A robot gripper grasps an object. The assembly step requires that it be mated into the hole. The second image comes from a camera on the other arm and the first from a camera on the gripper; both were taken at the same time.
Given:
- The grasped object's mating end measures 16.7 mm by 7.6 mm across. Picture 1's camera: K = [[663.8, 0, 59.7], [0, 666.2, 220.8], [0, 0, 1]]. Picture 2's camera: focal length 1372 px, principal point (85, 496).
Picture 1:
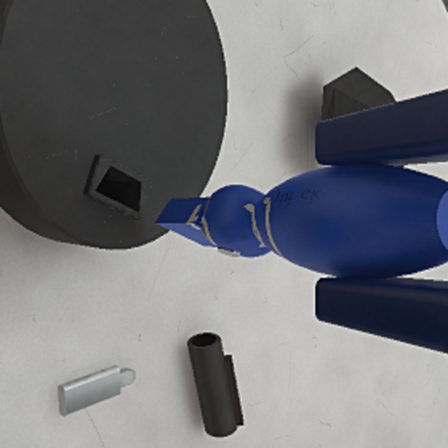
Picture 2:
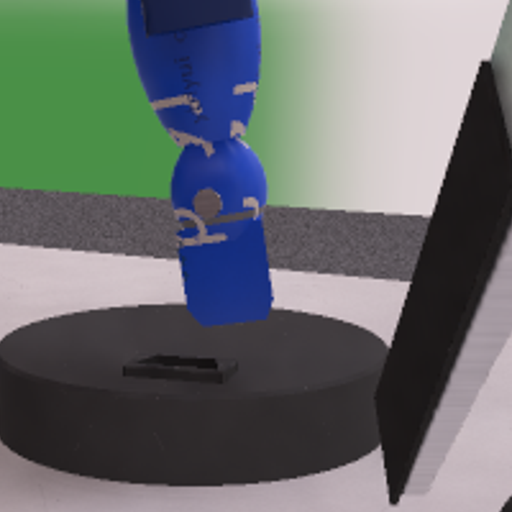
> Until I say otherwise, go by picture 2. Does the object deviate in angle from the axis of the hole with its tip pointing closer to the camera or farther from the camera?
closer
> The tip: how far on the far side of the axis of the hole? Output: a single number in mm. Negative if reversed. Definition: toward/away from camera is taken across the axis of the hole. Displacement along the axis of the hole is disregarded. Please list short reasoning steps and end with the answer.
Picture 2: tip at (238, 320), hole at (180, 361)
Picture 1: tip at (175, 221), hole at (122, 188)
Let g be the gap along the axis, d the offset away from picture 2's camera, and s the offset to the right in picture 2
s ≈ 10.9 mm
In picture 2 it looks 7.7 mm out along the axis: 0.97 g + 0.24 d - 0.01 s = 7.7
In picture 1 it looks 7.8 mm across the axis (down is positive): -1.0 d + 0.05 s = 7.8
Solving: g = 9.8 mm, d = -7.3 mm
Answer: -7.3
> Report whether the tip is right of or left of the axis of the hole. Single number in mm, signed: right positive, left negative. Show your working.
Tip at (238, 320), hole at (180, 361)
Gap along the axis ≈ 9.9 mm
Pushed straight in, it lands at (237, 371)
Its miss has a component of 56.9 px right
Scale that way ≈ 5.2 px/mm
Offset = 56.9 / 5.2 = 10.9 mm
Answer: 10.9
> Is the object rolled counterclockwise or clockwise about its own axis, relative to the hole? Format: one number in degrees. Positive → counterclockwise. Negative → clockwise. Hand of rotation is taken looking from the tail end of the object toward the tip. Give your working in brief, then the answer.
Across its tip, its midline runs from (208, 323) to (269, 316)
Matched to the hole, that would run from (208, 324) to (269, 316)
So it's rolled about 2° clockwise
Answer: -2
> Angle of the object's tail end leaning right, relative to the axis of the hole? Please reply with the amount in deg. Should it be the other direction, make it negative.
-10
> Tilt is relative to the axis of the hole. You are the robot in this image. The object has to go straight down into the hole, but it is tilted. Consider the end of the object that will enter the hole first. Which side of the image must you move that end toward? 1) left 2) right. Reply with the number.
1
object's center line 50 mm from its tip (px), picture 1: (337, 221)
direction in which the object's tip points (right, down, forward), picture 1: [-0.48, 0.00, 0.88]
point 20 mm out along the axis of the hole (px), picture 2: (181, 259)
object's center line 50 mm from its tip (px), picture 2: (196, 45)
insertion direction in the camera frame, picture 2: [0.02, 0.94, 0.34]
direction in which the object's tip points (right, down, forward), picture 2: [0.18, 0.95, 0.25]
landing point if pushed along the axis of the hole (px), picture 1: (148, 218)
